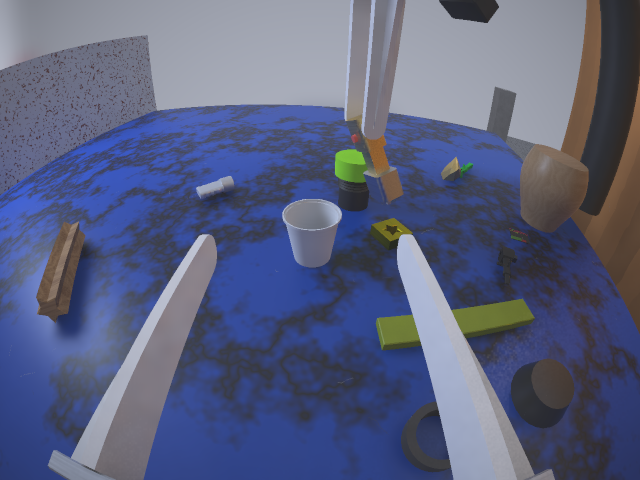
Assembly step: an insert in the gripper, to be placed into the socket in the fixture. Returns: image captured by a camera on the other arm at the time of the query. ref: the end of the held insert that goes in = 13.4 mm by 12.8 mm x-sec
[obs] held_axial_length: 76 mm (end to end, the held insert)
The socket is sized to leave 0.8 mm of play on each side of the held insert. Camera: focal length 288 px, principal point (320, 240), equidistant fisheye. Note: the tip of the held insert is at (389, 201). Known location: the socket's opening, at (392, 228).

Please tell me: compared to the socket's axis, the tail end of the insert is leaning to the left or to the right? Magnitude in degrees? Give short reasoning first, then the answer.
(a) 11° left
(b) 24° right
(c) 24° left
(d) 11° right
Tip at (389, 201)
50 mm back along its center line: (371, 147)
If it were straight, that would be at (397, 146)
The difference has a component of 25.7 px to the left
At about 1.27 px/mm, that's 25.7 / 1.27 = 20.2 mm
Its tail end leans asin(20.2 / 50) = 24° that way, so its tip points to the right
Answer: c
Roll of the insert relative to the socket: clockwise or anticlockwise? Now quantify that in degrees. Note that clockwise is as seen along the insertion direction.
Can't tell exactly from this view: probably between 15° clockwise and 14° anticlockwise. A closer look or another angle would help.
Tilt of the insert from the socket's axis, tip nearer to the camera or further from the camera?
nearer
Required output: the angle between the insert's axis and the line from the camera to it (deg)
66
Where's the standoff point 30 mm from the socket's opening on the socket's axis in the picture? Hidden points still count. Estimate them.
(397, 199)
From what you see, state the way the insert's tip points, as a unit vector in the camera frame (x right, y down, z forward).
[0.37, 0.82, 0.44]
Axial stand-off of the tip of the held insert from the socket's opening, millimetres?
26.5 mm
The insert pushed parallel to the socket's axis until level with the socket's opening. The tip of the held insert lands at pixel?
(384, 227)
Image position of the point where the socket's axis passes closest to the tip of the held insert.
(396, 203)
